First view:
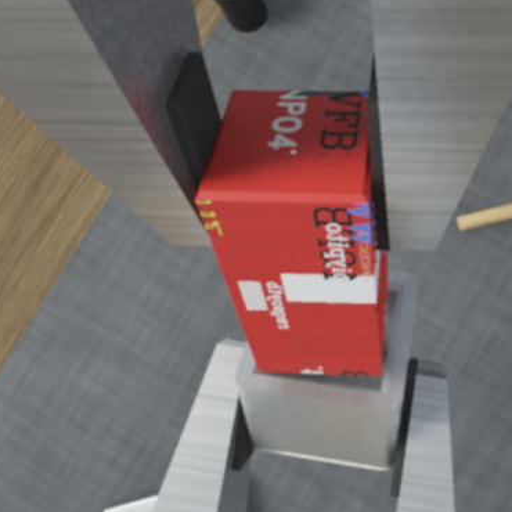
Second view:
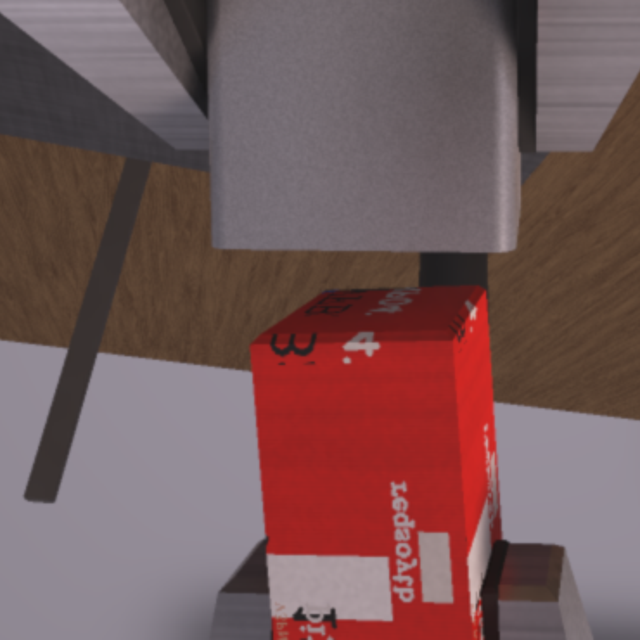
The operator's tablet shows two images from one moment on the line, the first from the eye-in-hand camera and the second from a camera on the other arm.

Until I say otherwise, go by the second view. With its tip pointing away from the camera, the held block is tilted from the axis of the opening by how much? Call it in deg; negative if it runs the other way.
2
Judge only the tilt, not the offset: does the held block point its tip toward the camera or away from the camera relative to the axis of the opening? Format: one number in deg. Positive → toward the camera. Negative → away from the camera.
-2
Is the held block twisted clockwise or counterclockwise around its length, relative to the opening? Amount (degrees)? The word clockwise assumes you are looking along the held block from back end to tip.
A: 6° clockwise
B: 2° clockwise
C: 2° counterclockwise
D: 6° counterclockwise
D
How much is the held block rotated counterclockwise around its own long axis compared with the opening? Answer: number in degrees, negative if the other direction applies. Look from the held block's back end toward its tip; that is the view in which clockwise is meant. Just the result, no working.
6
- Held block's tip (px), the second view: (378, 307)
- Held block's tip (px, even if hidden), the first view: (327, 322)
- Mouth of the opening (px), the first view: (333, 325)
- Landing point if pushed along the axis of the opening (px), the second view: (377, 231)
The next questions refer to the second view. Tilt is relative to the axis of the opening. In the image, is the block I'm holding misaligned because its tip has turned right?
No
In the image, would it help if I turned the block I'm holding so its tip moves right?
Yes
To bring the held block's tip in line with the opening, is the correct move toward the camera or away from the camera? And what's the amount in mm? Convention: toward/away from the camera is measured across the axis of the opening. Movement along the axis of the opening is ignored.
5.0 mm away
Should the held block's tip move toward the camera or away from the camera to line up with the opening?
Away
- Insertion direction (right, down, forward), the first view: [-0.05, 0.66, 0.75]
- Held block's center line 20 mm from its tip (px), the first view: (315, 257)
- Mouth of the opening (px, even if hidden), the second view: (386, 223)
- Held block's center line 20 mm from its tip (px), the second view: (390, 477)
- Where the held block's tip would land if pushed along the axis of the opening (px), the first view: (328, 347)
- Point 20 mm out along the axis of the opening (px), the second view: (387, 385)
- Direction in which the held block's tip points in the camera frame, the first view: [0.03, 0.65, 0.76]
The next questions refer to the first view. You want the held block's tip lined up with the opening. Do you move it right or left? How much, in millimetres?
1.1 mm right
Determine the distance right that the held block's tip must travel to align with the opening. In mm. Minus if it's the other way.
1.1
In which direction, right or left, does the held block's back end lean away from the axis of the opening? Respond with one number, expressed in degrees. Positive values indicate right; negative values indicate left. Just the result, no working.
-4
